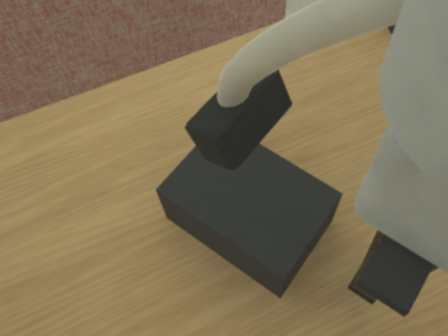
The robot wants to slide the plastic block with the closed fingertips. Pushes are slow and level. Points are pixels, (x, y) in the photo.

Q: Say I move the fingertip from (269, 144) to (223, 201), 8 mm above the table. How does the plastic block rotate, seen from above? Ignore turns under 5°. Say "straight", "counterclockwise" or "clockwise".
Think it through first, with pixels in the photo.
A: In the photo, it goes mostly down.
The center of mass is at (249, 206). Projected to the push's height, it's at (249, 215).
The push's line passes left of the center of mass.
Pushing down, left of the center of mass, turns it counterclockwise.
Answer: counterclockwise
